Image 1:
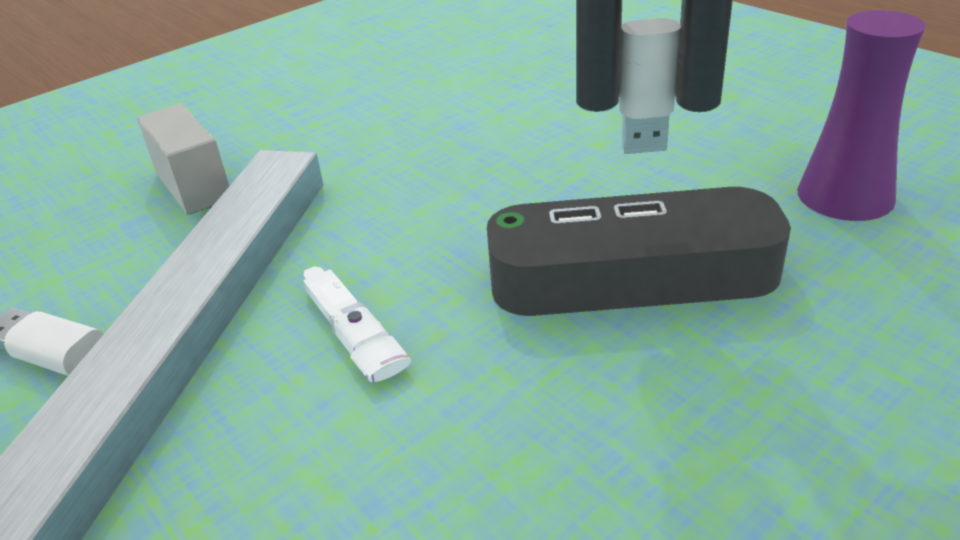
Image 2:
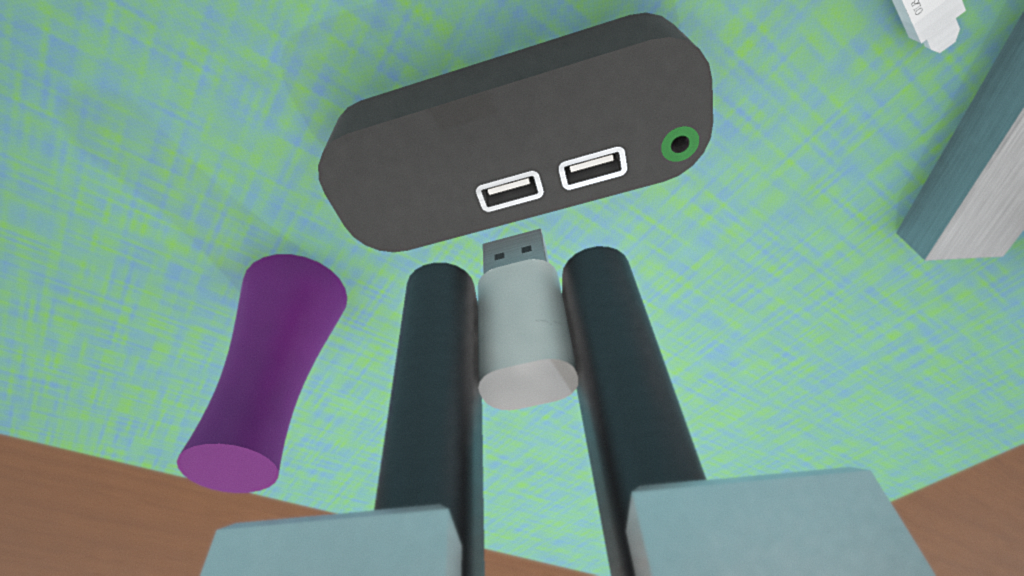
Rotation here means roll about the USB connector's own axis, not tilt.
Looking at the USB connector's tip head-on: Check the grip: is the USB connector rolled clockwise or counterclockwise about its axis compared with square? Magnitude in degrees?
11° clockwise
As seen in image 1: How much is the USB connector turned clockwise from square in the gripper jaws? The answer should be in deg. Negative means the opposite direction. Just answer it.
-11
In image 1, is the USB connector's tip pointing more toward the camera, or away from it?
away
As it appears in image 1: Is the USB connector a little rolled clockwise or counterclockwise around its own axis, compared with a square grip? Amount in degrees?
11° counterclockwise
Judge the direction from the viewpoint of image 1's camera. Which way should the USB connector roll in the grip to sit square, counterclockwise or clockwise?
clockwise
